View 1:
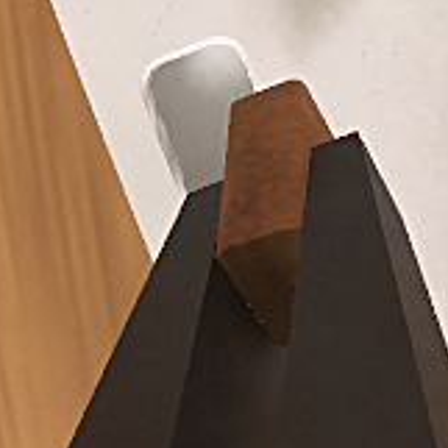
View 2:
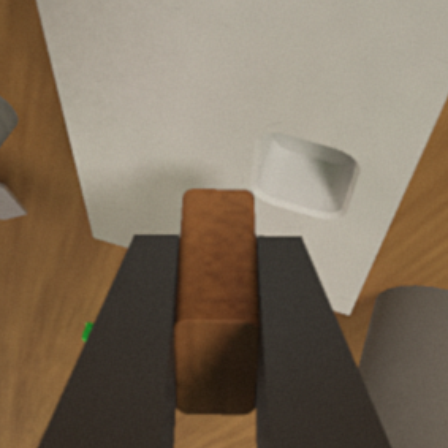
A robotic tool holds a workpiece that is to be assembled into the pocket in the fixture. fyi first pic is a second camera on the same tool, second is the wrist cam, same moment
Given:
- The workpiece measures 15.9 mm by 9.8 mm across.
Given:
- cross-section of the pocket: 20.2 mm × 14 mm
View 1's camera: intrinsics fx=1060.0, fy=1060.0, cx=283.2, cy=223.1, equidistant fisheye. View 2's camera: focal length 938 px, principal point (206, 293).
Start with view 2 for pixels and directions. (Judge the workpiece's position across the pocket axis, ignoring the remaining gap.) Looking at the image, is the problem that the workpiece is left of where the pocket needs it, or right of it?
It's left of it.
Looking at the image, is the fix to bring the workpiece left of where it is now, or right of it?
The fix is to bring it right.
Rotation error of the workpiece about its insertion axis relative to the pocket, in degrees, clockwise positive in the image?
-5
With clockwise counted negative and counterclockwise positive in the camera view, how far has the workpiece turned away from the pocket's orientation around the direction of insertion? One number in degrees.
+5°
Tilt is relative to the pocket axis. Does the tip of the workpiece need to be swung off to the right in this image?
Yes.
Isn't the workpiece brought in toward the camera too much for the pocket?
Yes
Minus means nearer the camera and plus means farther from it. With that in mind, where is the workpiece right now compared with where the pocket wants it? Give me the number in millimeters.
-3.9 mm
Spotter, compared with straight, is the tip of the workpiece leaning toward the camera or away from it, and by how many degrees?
Away from the camera, 30°
